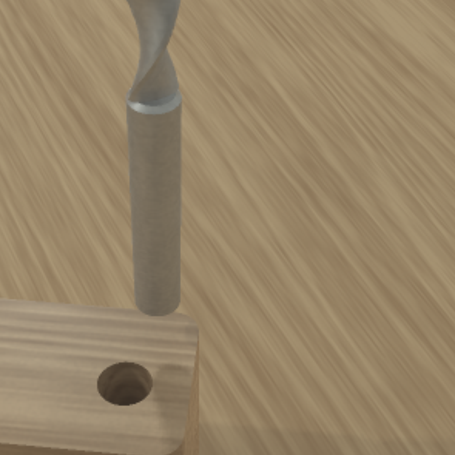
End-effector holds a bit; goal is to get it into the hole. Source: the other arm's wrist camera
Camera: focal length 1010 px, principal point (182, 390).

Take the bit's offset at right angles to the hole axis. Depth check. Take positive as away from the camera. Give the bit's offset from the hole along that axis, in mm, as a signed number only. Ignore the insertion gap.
+9.6
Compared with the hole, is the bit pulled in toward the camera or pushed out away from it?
Pushed out
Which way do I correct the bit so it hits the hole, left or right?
left
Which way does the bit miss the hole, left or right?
right
